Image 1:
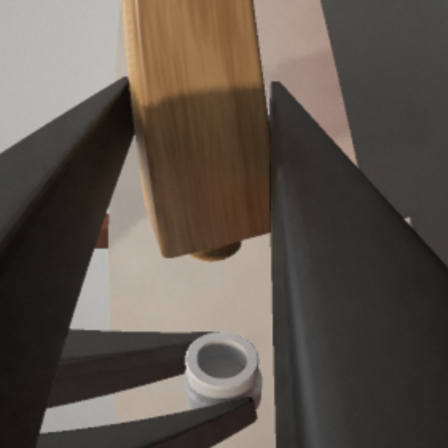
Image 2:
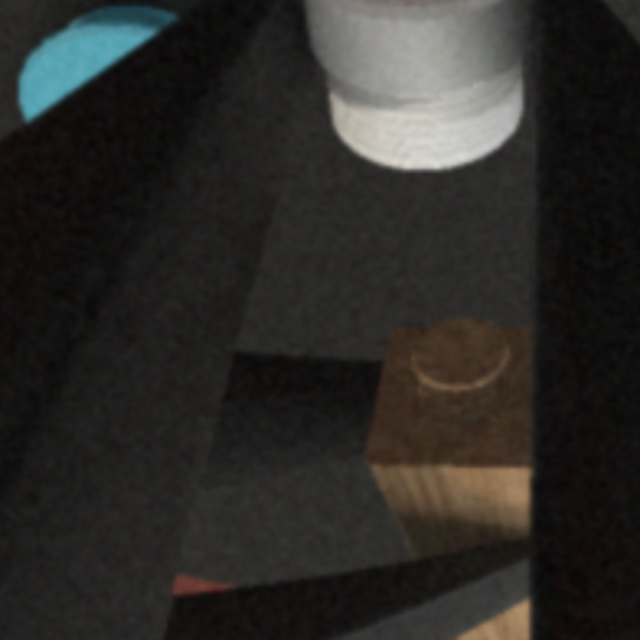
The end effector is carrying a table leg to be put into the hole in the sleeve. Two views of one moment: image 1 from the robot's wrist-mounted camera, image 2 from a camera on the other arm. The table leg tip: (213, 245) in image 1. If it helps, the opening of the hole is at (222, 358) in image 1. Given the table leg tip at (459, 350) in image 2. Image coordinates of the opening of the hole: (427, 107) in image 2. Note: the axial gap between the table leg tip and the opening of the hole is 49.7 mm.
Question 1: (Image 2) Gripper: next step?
Tilt the table leg's tail end 5° left and 5° away from the camera, pivoting on its tip. Move the table leg 2 mm left and 1 mm away from the camera. Then push it straight in.
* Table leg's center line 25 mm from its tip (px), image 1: (202, 165)
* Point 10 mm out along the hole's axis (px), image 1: (221, 340)
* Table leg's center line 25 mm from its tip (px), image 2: (480, 443)
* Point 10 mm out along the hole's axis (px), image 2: (431, 165)
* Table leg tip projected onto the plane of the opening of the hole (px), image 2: (443, 112)
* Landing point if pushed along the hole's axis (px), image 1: (218, 353)
